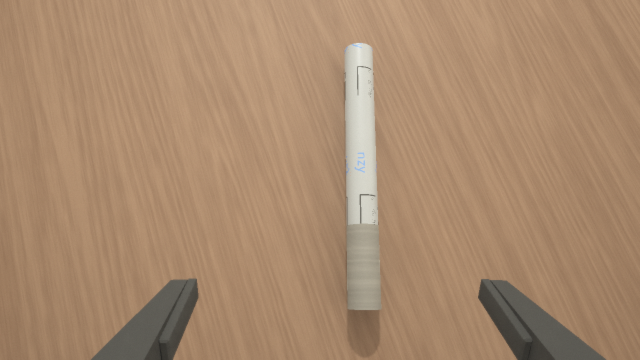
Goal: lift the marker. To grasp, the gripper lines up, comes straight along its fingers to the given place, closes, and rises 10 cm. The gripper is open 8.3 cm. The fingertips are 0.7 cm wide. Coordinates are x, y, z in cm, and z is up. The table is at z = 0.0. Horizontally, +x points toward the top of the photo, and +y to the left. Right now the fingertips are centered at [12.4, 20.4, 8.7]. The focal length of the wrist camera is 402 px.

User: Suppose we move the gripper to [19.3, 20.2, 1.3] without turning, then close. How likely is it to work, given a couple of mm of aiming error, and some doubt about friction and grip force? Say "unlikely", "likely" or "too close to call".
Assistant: too close to call
